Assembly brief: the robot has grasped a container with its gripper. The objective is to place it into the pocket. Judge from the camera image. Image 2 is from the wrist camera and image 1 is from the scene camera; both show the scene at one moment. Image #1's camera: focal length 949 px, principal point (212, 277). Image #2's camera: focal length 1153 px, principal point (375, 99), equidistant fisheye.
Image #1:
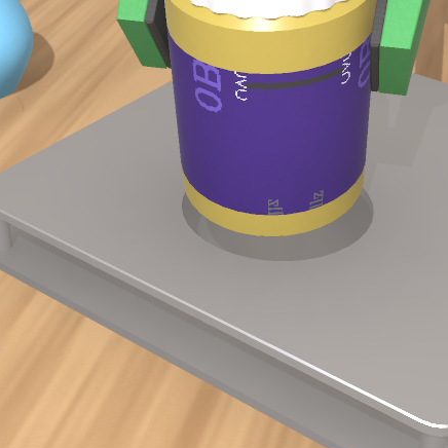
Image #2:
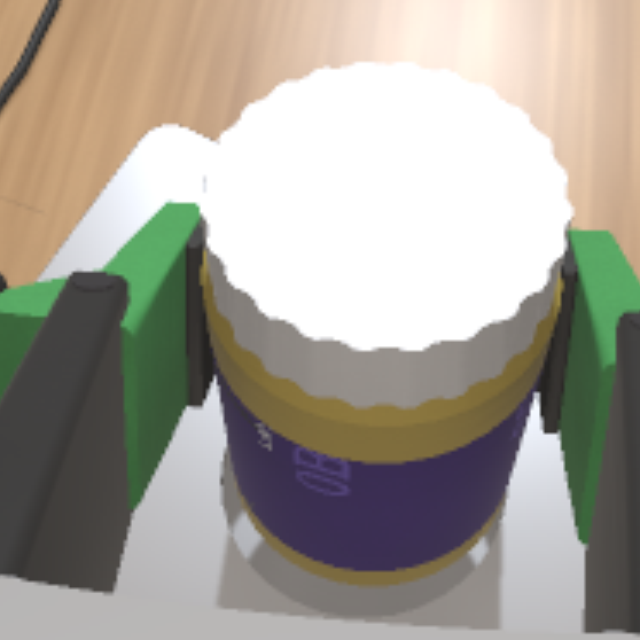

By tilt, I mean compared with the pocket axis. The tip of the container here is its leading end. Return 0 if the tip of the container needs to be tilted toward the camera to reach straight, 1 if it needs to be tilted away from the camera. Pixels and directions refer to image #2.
1

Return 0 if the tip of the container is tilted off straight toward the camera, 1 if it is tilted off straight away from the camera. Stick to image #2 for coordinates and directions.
0

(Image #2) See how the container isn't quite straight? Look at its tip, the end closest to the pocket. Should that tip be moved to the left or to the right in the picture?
Right

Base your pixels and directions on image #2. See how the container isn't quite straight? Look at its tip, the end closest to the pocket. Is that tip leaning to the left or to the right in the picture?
Left

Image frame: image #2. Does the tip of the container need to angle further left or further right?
Further right

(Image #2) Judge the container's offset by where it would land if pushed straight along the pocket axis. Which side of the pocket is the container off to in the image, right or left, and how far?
Right, 1.3 mm

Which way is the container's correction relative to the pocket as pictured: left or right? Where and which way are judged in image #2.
Left

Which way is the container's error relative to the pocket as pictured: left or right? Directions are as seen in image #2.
Right
